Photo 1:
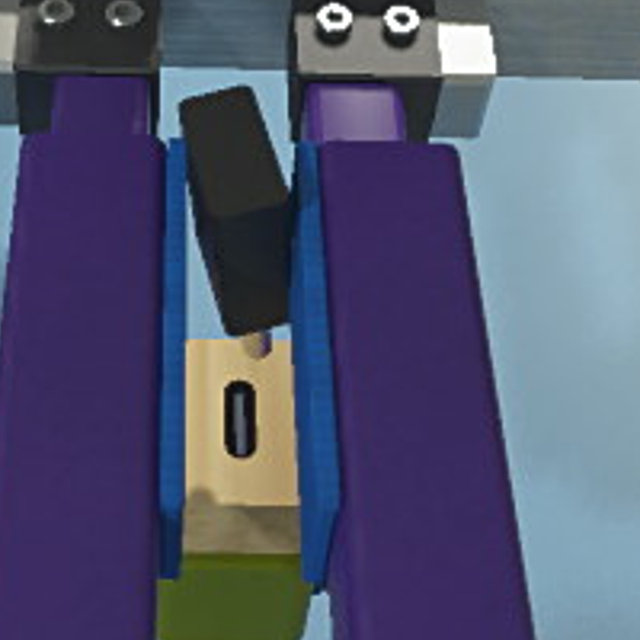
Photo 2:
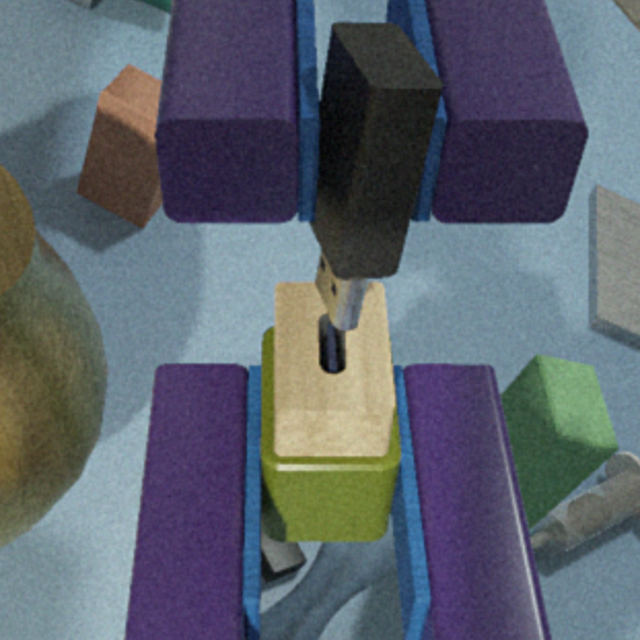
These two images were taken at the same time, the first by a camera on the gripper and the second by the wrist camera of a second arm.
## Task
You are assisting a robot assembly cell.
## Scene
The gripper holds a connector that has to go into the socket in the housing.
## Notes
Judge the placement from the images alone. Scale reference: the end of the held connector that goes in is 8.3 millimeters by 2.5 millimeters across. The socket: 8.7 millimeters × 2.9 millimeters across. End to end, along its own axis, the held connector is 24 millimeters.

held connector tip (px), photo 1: (248, 320)
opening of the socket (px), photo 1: (240, 418)
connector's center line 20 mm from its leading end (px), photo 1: (235, 184)
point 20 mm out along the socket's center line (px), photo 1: (254, 273)
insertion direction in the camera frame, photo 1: [-0.04, 0.67, 0.74]
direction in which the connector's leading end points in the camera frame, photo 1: [0.08, 0.55, 0.83]
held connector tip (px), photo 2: (335, 304)
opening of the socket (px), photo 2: (332, 342)
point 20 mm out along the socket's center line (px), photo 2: (343, 191)
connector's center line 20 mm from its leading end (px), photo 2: (375, 107)
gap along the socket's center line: 9.5 mm
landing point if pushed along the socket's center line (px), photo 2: (330, 369)
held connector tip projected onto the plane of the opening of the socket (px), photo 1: (242, 385)
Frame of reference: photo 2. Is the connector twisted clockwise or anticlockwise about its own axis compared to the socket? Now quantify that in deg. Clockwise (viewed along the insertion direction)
anticlockwise, 13.8°
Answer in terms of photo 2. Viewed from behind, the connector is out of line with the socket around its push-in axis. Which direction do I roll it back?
Clockwise
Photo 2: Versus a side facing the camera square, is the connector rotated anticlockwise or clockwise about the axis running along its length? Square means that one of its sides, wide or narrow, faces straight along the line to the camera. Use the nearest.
anticlockwise
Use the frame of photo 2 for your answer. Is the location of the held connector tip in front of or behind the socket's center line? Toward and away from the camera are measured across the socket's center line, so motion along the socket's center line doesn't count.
in front
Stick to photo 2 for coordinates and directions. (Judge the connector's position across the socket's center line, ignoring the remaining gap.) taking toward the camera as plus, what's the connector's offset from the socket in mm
+3.7 mm
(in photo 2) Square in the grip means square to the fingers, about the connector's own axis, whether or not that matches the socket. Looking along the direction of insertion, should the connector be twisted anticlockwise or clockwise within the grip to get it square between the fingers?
clockwise
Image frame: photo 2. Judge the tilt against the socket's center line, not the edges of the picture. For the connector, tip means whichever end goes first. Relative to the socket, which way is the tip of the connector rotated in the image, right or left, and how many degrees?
Left, 5.7 degrees
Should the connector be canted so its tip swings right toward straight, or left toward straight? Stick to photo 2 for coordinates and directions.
Right
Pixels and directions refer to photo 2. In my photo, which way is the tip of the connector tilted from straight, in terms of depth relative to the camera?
Toward the camera
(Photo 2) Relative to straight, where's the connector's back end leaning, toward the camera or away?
It's leaning away from the camera.
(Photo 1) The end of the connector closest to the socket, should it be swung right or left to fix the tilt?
It should be swung left.
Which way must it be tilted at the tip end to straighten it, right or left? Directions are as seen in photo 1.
left
